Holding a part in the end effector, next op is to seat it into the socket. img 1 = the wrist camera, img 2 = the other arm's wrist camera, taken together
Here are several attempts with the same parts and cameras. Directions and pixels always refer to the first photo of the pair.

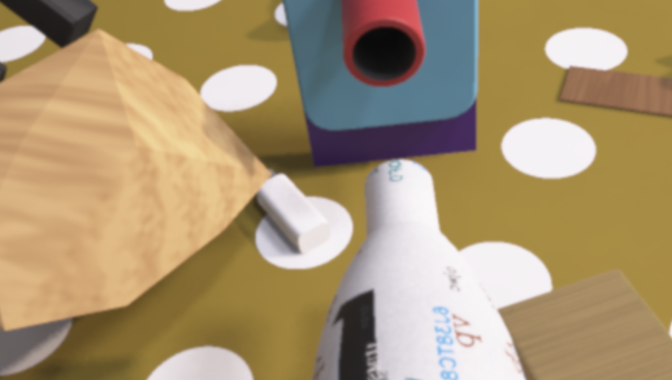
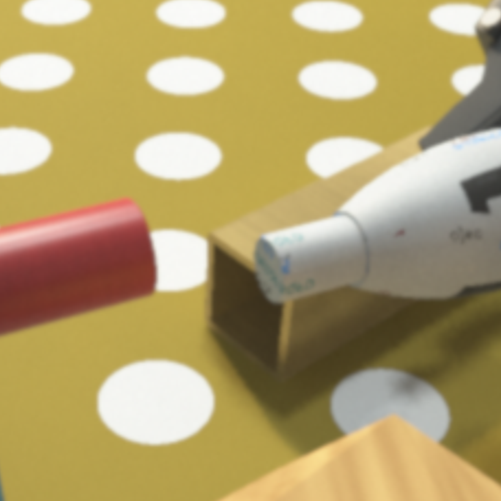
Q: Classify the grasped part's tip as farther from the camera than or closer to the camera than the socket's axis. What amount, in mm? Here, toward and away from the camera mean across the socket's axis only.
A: 13 mm farther
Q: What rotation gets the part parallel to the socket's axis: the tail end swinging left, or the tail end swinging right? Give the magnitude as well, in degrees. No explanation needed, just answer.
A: 1 deg right
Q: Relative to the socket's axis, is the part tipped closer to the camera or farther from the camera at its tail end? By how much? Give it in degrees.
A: 0 deg

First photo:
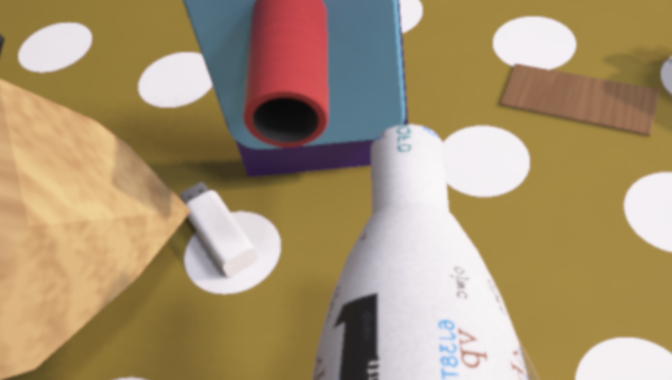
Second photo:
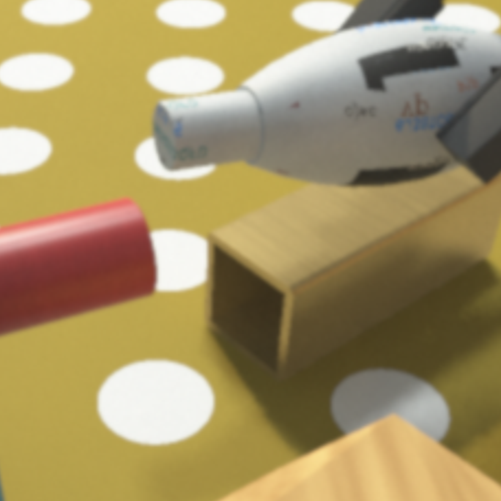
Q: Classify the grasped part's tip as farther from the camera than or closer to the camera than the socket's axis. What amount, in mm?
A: 8 mm closer
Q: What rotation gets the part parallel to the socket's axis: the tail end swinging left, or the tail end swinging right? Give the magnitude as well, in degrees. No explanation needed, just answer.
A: 2 deg right
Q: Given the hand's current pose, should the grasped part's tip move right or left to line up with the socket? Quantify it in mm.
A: 23 mm left
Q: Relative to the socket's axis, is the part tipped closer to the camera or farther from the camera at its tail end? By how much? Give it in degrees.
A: 3 deg farther

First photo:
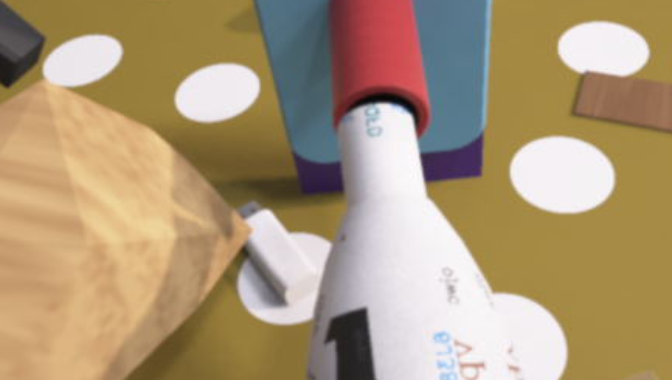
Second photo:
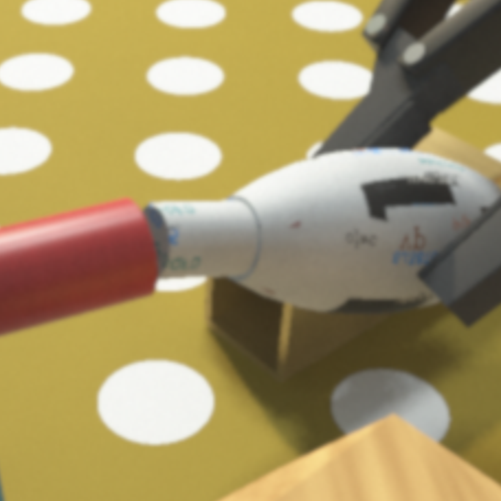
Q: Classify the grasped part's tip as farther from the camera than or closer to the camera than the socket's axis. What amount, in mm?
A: 1 mm closer
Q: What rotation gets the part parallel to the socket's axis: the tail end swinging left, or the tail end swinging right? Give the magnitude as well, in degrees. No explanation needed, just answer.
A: 3 deg left
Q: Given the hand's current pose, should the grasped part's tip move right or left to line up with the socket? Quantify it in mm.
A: 1 mm right
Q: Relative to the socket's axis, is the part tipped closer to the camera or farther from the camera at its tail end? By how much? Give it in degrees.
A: 15 deg farther

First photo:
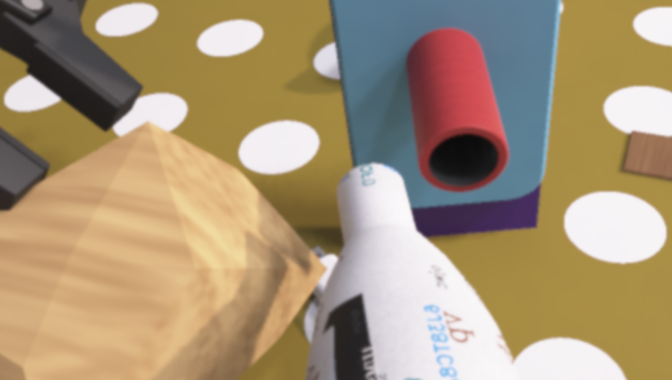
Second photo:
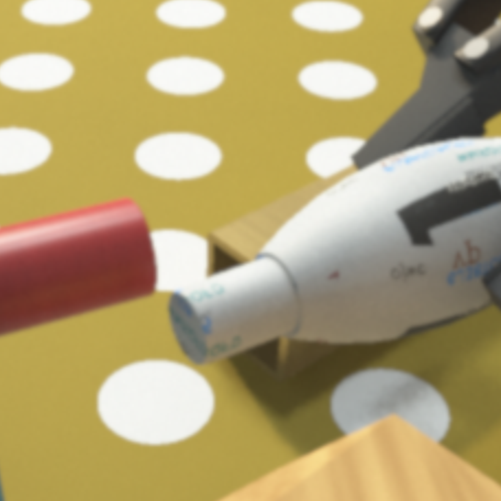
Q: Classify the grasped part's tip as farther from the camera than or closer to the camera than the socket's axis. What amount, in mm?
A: 4 mm farther
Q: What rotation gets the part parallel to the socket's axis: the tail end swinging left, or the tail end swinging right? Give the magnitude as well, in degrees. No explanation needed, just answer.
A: 6 deg left
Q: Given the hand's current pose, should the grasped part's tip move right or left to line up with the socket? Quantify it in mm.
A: 19 mm right
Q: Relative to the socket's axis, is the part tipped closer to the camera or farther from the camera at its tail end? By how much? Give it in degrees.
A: 0 deg
